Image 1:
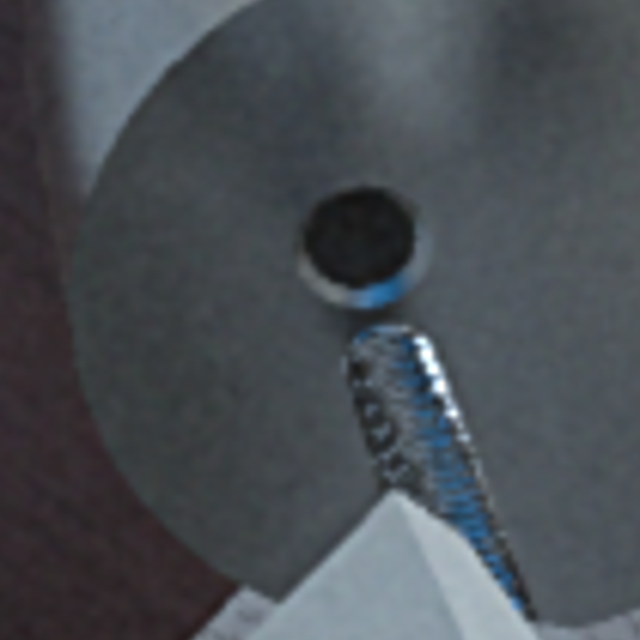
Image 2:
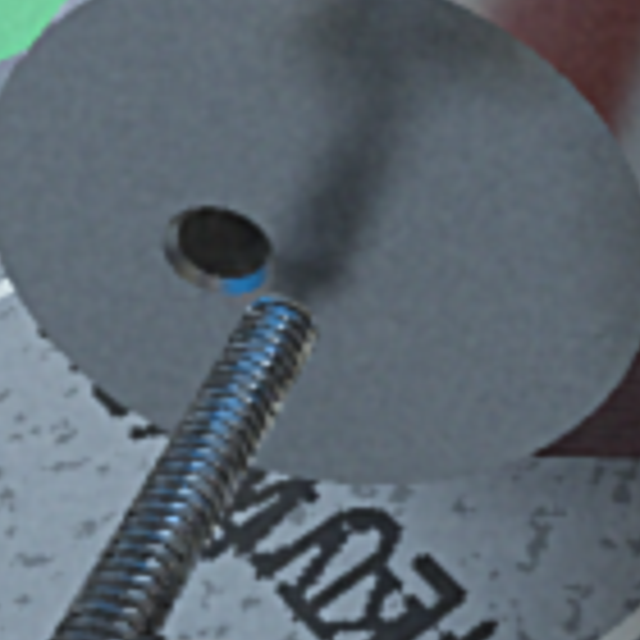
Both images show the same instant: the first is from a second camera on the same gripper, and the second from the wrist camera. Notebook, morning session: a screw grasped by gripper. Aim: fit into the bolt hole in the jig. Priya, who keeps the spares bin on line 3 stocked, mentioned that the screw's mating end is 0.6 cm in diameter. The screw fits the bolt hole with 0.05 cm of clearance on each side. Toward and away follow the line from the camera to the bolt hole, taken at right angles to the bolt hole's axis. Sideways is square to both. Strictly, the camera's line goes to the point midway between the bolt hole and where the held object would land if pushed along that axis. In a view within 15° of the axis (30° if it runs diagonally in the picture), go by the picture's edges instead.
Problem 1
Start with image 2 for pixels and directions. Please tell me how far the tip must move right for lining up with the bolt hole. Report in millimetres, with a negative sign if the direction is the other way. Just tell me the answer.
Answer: -7
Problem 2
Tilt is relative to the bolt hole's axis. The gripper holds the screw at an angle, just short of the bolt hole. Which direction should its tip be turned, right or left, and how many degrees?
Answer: Left, 3 degrees
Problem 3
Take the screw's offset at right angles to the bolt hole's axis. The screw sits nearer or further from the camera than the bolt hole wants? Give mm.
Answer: Further, 1 mm.
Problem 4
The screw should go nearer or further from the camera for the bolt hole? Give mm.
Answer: Nearer, 1 mm.
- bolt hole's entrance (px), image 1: (362, 246)
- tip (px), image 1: (389, 363)
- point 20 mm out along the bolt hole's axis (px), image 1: (436, 428)
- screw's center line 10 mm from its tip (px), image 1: (419, 450)
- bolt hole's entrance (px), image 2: (218, 251)
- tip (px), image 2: (284, 322)
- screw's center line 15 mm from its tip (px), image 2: (192, 483)
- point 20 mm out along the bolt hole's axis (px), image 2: (99, 463)
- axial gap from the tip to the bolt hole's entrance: 3 mm
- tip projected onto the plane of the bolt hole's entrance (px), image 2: (296, 297)
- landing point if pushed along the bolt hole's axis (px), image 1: (381, 340)
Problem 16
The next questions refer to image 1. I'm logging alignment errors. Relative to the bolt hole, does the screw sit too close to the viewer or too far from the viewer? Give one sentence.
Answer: It sits too far from the viewer.
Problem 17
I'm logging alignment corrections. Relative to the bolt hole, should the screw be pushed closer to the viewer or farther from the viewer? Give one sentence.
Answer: It should be pushed closer to the viewer.
